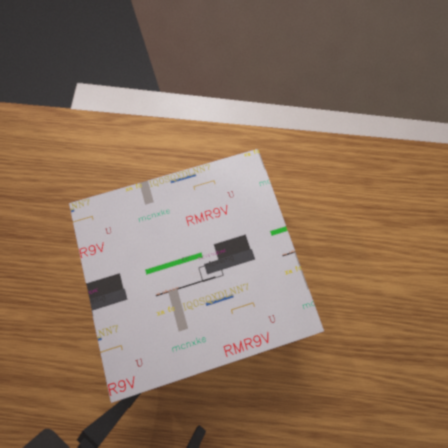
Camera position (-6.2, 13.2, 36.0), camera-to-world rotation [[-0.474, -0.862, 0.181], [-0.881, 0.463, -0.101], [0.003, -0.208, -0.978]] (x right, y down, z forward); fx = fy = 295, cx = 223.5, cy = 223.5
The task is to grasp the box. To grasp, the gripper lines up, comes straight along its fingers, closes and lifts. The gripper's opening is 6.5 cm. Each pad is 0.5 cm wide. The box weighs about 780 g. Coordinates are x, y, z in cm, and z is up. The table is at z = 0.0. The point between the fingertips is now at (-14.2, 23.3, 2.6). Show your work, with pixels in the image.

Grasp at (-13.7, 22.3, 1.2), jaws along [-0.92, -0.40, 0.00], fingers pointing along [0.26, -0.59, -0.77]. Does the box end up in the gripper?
Open fingertips: (159, 369) and (205, 410)
Their height above the table: 1.2 cm
Way in: a finger hits the box at (146, 372).
Answer: No.
